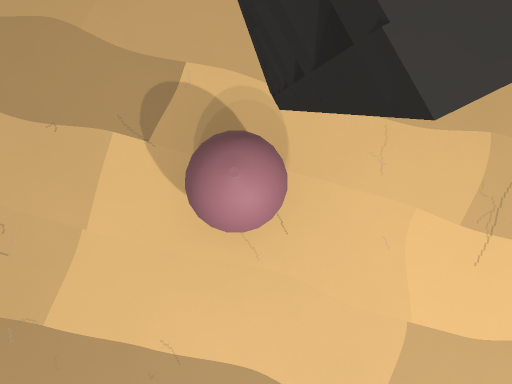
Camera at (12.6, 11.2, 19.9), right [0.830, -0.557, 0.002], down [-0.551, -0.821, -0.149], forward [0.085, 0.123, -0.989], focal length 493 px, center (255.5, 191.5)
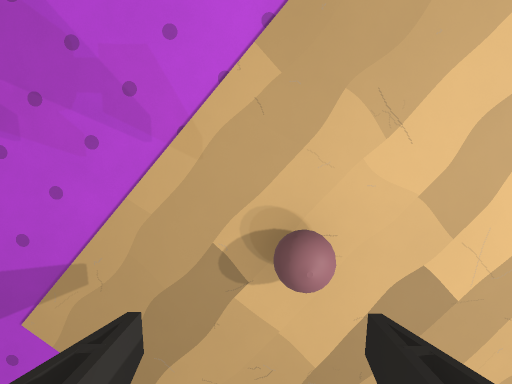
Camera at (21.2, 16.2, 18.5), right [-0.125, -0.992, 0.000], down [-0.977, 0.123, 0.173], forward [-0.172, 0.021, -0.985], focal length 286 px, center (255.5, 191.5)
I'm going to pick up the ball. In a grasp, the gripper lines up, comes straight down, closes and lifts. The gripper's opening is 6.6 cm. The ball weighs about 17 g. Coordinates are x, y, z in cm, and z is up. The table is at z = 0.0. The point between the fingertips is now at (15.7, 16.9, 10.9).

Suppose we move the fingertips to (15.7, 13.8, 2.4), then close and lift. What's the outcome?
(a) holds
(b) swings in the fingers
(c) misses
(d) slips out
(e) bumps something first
d
